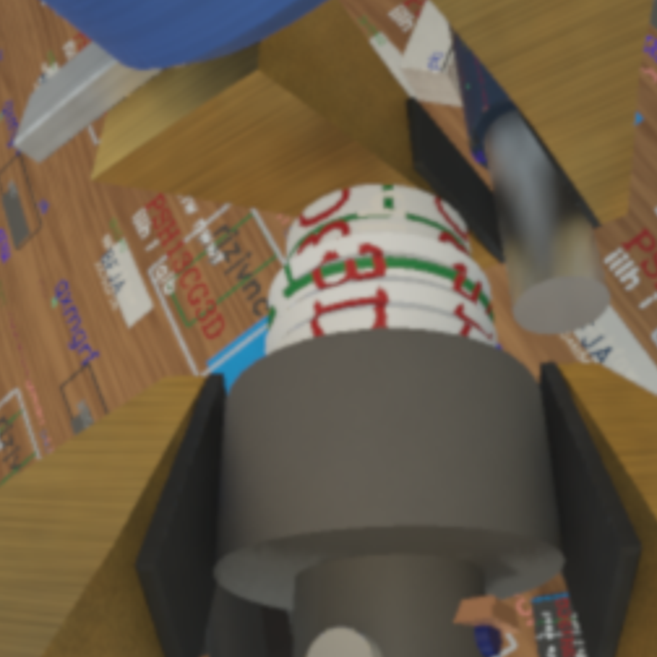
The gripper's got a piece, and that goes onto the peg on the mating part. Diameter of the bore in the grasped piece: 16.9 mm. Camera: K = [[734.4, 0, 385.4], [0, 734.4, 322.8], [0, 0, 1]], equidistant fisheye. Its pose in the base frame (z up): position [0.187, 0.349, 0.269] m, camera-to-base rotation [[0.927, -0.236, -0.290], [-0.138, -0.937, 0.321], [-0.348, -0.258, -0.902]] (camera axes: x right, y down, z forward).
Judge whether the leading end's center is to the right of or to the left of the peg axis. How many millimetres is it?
left, 25.7 mm
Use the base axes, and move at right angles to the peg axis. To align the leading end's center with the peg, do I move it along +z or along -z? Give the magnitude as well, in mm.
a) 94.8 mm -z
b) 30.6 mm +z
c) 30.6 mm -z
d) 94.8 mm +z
c
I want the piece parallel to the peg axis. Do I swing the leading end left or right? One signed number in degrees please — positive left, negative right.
0
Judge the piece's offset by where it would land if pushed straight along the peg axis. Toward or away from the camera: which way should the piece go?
Away from the camera
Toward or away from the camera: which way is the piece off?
Toward the camera
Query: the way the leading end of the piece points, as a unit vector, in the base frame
[0.00, 0.96, -0.29]
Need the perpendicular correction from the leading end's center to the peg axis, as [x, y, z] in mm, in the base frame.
[19.9, -9.2, -30.6]
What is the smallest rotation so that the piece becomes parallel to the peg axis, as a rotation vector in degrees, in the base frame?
[0, 0, 0]
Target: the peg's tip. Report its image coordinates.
(562, 306)
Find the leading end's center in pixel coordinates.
(378, 247)
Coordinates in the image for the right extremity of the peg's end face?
(610, 300)
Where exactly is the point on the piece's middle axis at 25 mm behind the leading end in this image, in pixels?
(383, 416)
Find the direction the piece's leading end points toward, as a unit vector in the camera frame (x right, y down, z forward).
[-0.03, -0.82, 0.57]
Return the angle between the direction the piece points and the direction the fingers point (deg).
32 degrees
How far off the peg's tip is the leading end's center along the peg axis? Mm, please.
5.6 mm
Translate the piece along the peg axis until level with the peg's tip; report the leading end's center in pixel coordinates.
(377, 217)
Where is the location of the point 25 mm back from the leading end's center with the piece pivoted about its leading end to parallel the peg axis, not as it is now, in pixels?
(383, 416)
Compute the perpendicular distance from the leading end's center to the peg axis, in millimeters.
37.6 mm
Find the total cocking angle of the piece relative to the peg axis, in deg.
0 degrees
